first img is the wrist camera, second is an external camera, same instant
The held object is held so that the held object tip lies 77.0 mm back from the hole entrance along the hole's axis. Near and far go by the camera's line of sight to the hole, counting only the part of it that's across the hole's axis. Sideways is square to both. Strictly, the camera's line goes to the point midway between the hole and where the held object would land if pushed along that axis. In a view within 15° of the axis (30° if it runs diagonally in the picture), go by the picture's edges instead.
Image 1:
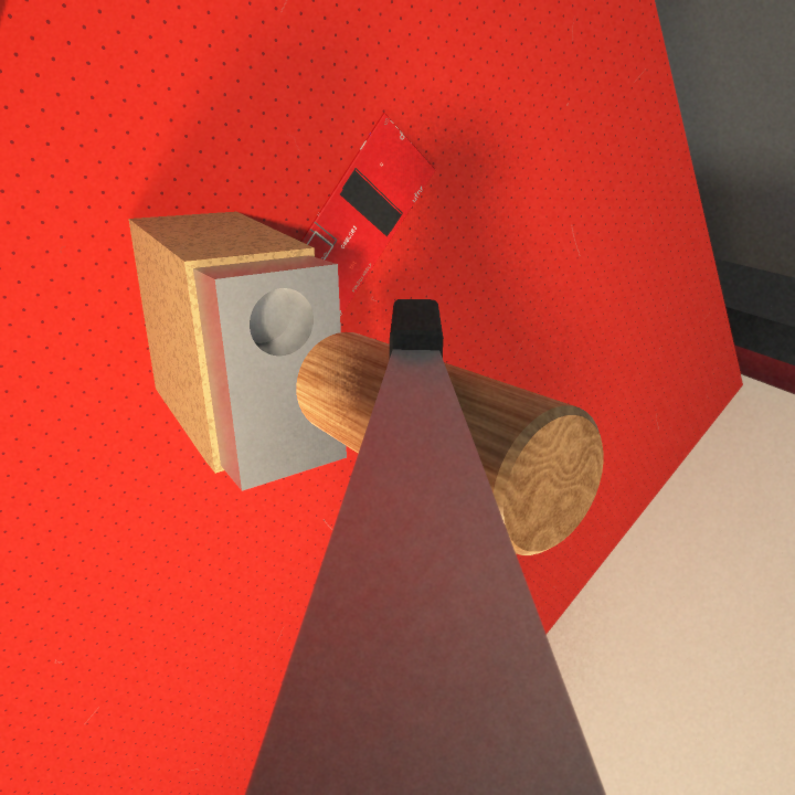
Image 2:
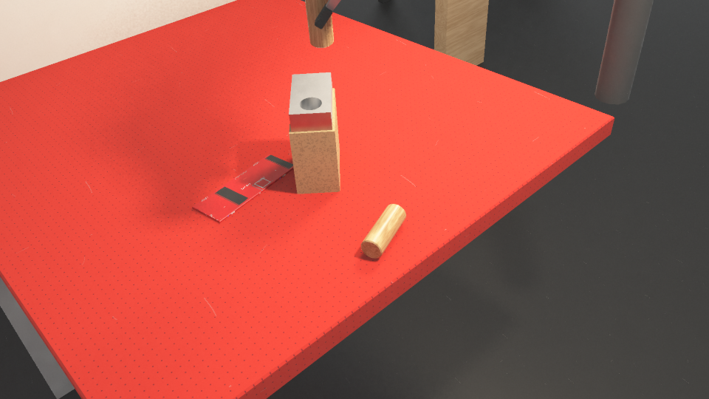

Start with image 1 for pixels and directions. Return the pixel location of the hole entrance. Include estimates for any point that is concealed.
(282, 322)
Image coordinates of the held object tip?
(340, 381)
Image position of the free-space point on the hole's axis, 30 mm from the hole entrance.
(322, 343)
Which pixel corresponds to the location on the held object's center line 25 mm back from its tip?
(401, 410)
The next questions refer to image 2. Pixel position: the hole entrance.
(310, 103)
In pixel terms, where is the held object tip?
(322, 42)
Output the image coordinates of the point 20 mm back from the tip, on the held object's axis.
(320, 24)
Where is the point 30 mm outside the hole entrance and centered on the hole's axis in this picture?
(307, 80)
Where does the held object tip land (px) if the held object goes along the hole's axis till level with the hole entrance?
(328, 106)
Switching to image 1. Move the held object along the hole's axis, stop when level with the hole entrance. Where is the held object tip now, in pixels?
(227, 313)
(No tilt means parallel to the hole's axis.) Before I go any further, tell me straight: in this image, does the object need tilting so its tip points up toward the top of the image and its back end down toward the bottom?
Yes
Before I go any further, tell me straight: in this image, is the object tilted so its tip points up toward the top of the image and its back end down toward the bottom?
No
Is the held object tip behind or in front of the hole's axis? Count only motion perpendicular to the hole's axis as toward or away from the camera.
In front
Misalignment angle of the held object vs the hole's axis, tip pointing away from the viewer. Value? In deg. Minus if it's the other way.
+2
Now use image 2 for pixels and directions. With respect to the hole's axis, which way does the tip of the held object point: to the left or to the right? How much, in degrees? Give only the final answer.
1 deg right
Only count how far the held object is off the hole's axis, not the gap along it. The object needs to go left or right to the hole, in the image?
Left
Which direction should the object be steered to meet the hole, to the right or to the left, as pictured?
It should be steered to the left.
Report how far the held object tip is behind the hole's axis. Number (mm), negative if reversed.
-7.9
